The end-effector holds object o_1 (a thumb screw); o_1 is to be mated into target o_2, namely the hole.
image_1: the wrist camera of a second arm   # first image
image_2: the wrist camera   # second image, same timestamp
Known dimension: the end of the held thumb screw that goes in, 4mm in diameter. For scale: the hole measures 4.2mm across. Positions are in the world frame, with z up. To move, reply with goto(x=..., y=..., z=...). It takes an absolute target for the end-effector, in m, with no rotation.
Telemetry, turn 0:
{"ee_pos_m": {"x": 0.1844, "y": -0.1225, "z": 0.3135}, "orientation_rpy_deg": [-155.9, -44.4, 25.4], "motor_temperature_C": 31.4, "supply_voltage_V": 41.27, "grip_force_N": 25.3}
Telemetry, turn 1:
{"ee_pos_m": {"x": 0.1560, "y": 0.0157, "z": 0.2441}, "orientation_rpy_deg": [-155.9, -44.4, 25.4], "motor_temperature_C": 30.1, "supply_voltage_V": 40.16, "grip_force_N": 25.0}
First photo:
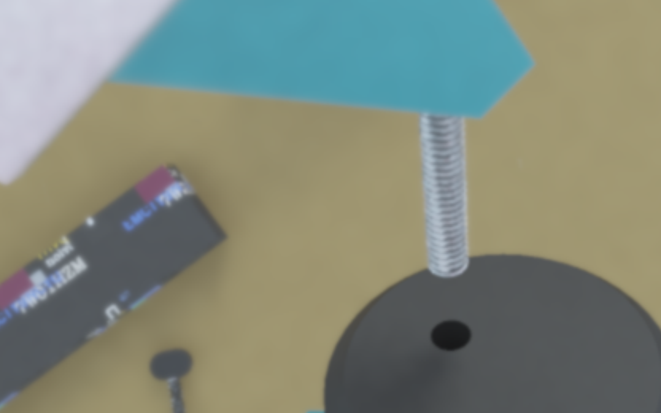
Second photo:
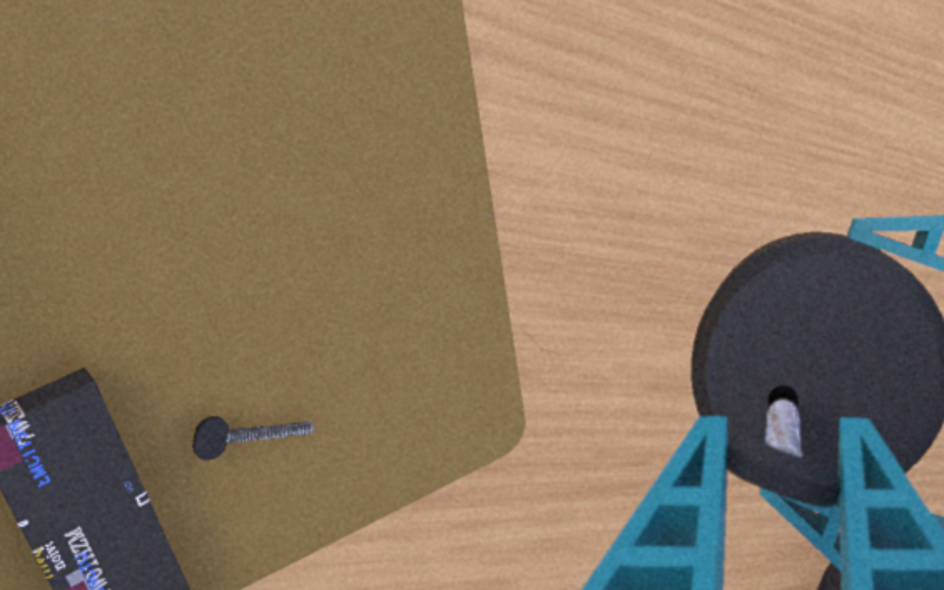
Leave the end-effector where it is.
goto(x=0.1560, y=0.0157, z=0.2441)
